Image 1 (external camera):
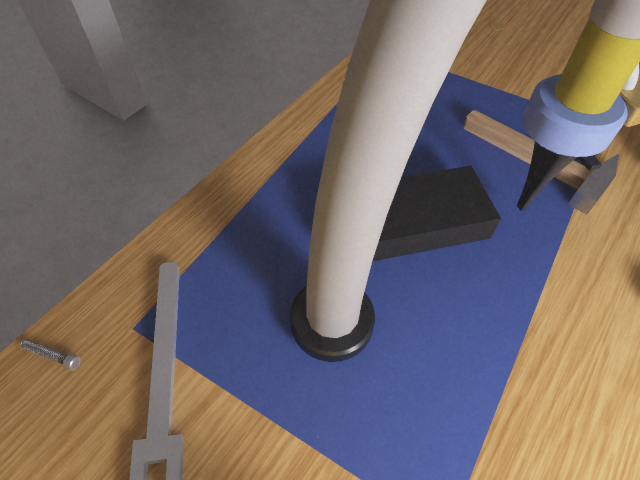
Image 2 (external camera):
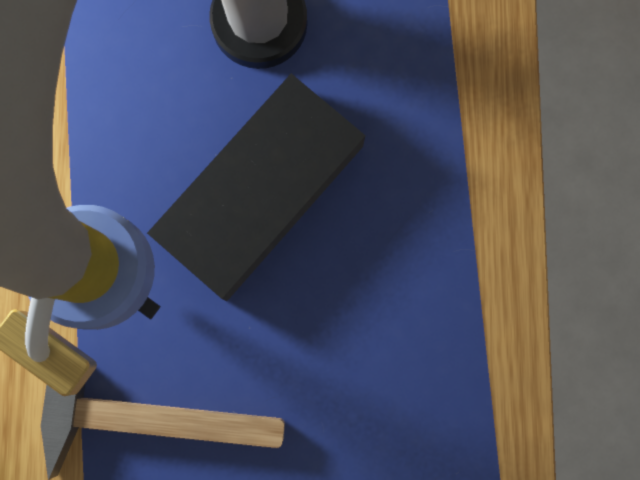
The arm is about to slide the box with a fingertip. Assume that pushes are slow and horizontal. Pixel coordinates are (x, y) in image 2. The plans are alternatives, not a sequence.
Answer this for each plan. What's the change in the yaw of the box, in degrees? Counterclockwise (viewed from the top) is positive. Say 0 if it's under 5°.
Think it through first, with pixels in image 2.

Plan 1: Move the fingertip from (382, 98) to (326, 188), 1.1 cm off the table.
Center of mass: (258, 188)
Looking along the push, its line passes 5.0 cm left of the center of mass.
Pushing on the left turns it clockwise.
Answer: -15

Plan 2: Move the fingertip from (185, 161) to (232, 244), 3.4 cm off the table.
Center of mass: (258, 188)
Looking along the push, its line passes 4.4 cm right of the center of mass.
Pushing on the right turns it counterclockwise.
Answer: 34

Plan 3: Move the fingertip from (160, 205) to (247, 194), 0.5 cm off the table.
Center of mass: (258, 188)
Looking along the push, its line passes 0.2 cm right of the center of mass.
The fingertip meets that side 48° from head-on, so it slides along it, and the force ends up right of the center of mass.
That turns it counterclockwise.
Answer: 14
